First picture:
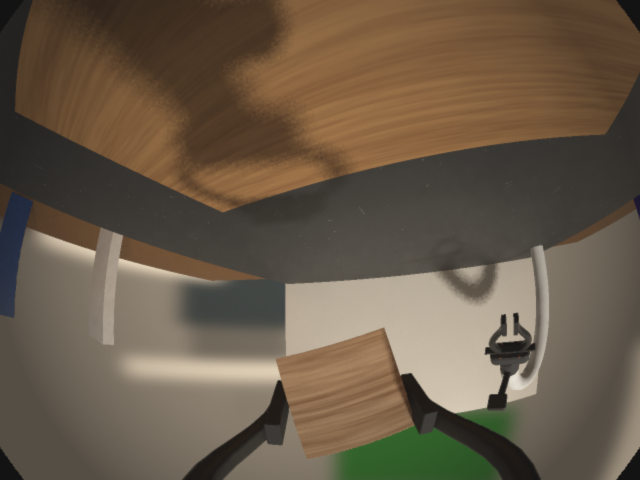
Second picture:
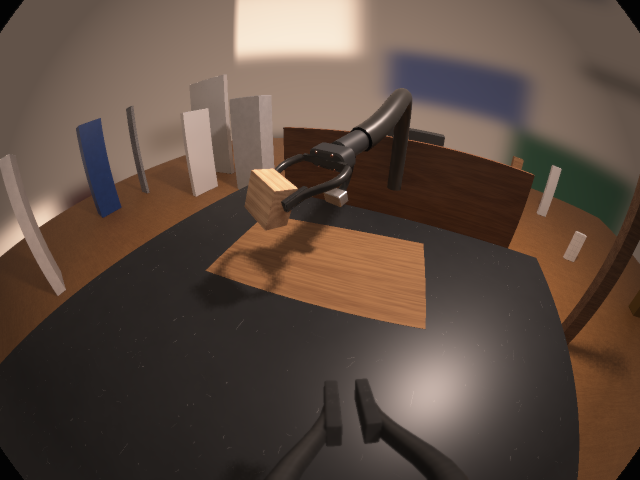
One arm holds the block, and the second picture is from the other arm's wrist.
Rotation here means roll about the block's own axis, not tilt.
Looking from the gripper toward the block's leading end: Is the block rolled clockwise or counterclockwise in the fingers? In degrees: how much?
Counterclockwise, 15°
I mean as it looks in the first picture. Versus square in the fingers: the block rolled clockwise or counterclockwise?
Counterclockwise
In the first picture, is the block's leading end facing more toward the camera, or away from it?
Away
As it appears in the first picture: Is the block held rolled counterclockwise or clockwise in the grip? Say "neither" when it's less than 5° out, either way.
Counterclockwise
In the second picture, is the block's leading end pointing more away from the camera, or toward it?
Toward
